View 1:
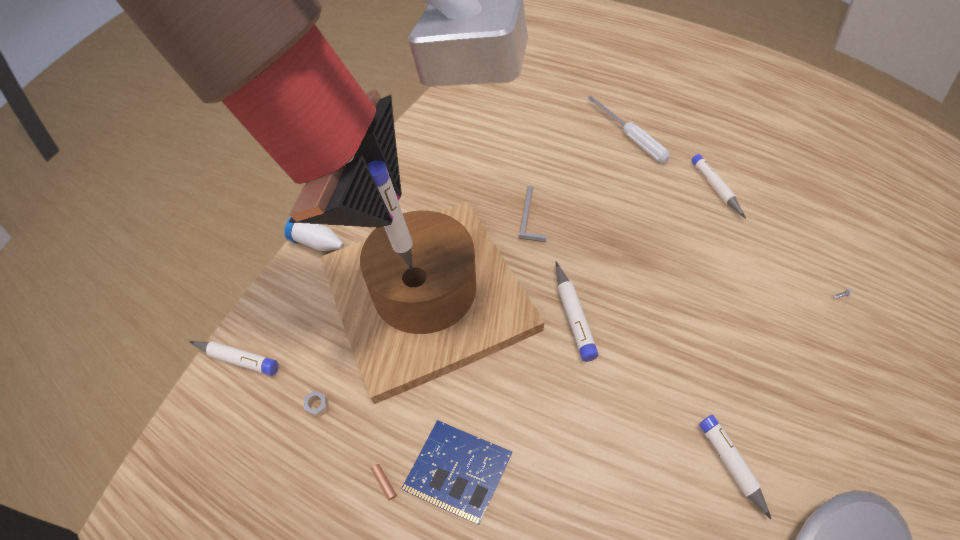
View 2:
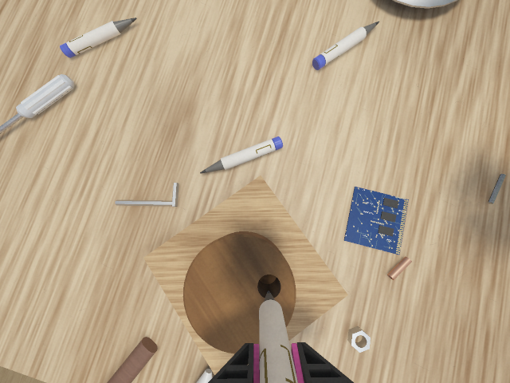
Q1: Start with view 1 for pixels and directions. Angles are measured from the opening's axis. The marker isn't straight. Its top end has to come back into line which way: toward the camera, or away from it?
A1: toward
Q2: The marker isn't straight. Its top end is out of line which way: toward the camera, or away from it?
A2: away
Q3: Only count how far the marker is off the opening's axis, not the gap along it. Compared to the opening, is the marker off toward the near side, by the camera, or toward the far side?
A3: Toward the far side, 1 mm.
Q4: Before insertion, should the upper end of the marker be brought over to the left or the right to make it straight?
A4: right
